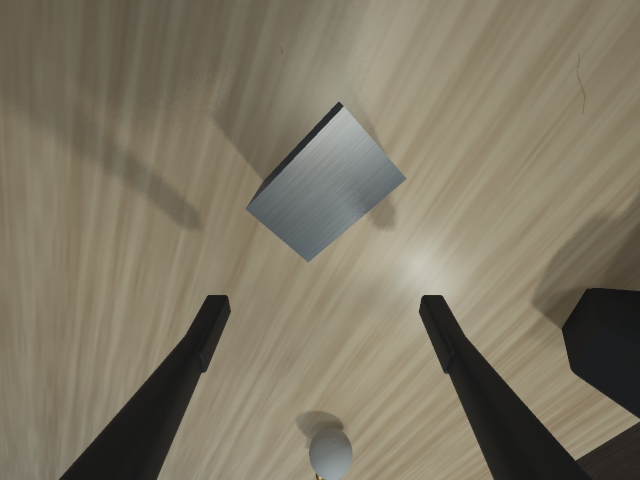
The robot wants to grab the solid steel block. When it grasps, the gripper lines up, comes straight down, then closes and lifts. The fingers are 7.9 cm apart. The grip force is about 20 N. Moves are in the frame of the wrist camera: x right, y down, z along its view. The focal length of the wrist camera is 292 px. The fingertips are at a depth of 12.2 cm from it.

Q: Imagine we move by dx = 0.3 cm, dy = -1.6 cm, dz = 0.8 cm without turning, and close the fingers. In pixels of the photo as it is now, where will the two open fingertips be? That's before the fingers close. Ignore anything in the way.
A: (242, 263) and (419, 263)

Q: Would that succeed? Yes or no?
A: No
